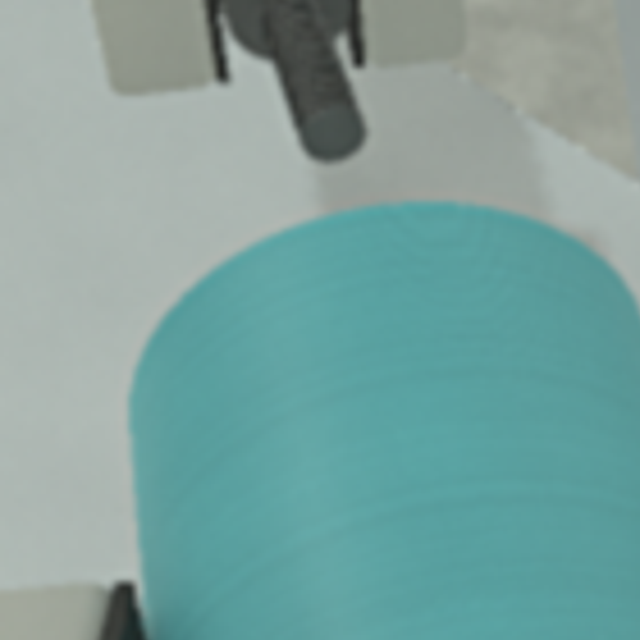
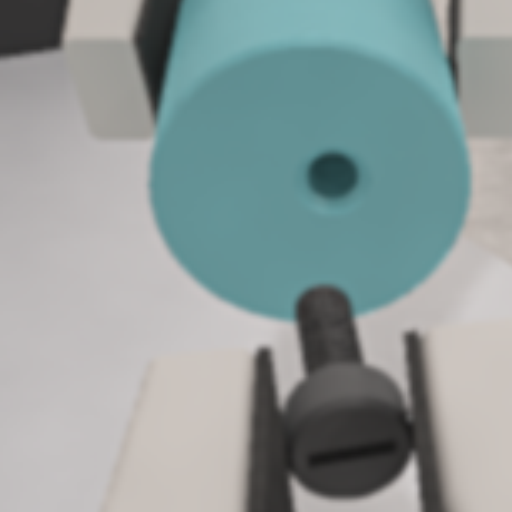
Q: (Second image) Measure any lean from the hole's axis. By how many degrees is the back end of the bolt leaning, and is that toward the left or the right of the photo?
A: 5°, toward the right.
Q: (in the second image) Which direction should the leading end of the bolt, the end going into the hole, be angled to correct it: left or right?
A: right
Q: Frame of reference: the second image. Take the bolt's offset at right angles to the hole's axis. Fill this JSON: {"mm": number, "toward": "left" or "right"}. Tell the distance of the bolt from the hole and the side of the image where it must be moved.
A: {"mm": 1.7, "toward": "right"}
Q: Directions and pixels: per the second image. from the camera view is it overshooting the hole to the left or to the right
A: to the left
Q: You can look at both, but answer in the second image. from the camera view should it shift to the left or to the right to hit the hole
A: to the right
